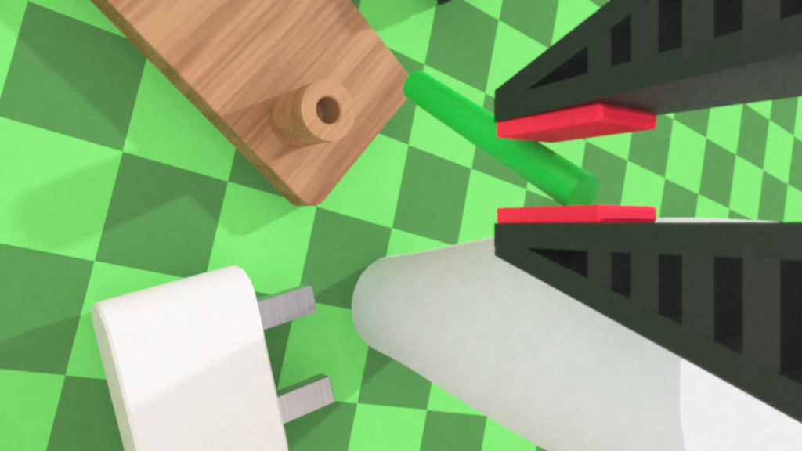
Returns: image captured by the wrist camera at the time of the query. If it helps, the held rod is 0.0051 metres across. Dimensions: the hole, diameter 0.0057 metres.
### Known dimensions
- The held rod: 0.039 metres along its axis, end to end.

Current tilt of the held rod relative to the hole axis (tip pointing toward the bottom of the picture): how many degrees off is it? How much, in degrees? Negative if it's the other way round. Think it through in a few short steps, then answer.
Tip at (416, 85)
30 mm back along its center line: (537, 164)
If it were straight, that would be at (557, 45)
The difference has a component of 109.2 px toward the bottom of the picture
At about 7.77 px/mm, that's 109.2 / 7.77 = 14.1 mm
Its rear end leans asin(14.1 / 30) = 28° that way, so its tip points toward the top of the picture
Final answer: -28

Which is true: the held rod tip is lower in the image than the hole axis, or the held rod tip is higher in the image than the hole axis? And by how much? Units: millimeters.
lower, 0.1 mm

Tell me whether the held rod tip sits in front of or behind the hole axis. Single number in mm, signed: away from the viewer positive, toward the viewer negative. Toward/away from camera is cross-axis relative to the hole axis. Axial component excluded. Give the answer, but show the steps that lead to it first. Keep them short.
Tip at (416, 85), hole at (328, 110)
Gap along the axis ≈ 34.7 mm
Pushed straight in, it lands at (317, 114)
Its miss has a component of 12.5 px toward the viewer
Scale that way ≈ 4.18 px/mm
Offset = 12.5 / 4.18 = 3.0 mm
Final answer: -3.0

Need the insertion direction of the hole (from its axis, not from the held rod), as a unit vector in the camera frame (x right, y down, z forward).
[-0.57, 0.00, 0.82]

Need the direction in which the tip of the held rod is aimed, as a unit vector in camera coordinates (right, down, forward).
[-0.51, -0.49, 0.70]
